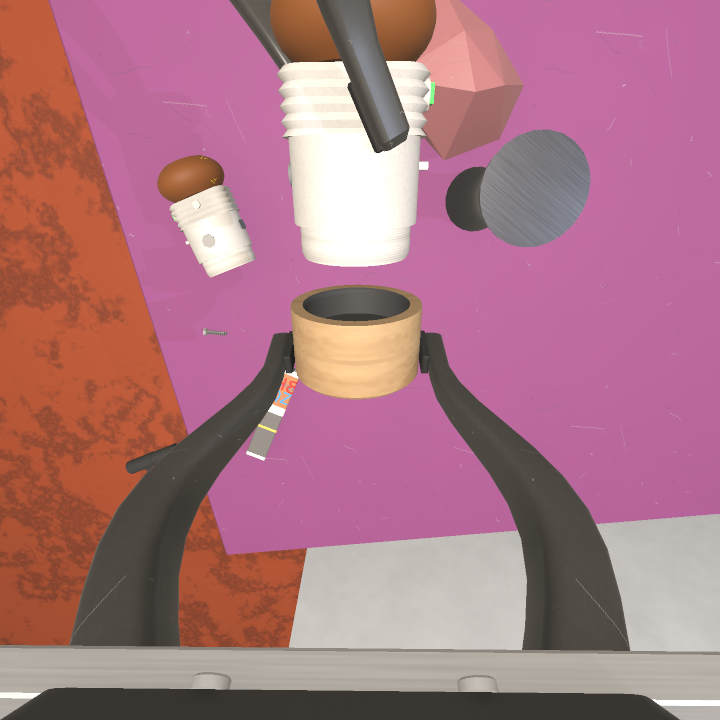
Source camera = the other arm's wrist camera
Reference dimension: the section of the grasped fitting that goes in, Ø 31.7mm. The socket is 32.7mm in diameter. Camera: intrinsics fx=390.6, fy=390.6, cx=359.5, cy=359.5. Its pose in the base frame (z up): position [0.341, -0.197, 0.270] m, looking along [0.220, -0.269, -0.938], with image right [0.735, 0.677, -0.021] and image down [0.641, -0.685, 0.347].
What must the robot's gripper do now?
It's lined up and straight, so guide it straight in.
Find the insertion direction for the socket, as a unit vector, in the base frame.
[0.68, -0.73, -0.10]
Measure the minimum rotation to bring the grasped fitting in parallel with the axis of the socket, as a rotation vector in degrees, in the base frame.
[0, 0, 0]
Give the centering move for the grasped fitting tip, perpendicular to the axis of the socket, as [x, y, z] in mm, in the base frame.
[0.0, 0.0, 0.0]
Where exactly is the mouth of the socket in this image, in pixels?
[356, 302]
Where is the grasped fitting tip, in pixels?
[355, 255]
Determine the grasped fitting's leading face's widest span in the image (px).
101 px
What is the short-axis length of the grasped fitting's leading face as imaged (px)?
21 px
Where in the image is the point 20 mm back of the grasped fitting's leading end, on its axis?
[355, 181]
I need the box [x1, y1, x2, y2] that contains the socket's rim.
[304, 288, 408, 320]
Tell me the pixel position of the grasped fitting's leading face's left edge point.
[305, 255]
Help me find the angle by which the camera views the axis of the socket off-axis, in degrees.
72°
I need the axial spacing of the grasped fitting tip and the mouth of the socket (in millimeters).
14.7 mm
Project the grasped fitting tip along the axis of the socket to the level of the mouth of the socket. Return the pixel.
[356, 302]
